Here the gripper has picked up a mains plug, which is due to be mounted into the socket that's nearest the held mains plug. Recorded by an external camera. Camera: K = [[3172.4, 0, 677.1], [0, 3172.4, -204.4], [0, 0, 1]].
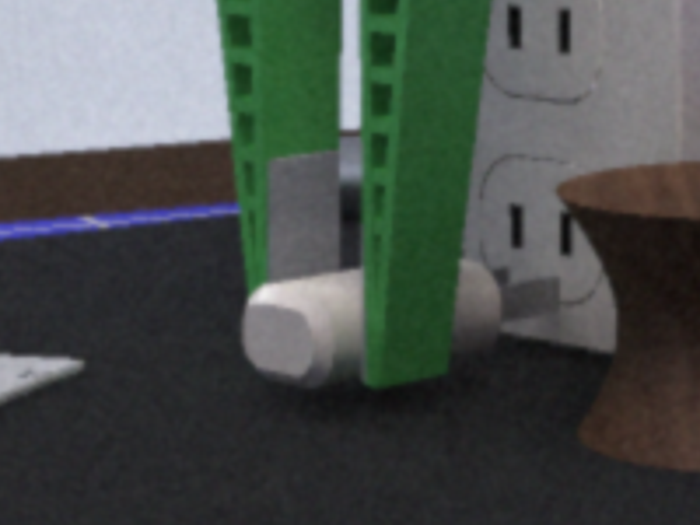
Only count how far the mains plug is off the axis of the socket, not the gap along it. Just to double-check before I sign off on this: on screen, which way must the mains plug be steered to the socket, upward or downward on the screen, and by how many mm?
Upward, 10.0 mm
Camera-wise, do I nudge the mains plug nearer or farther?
nearer
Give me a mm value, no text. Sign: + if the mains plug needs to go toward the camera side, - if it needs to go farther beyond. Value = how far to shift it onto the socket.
3.3
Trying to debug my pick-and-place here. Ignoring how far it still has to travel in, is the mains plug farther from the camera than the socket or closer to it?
Farther
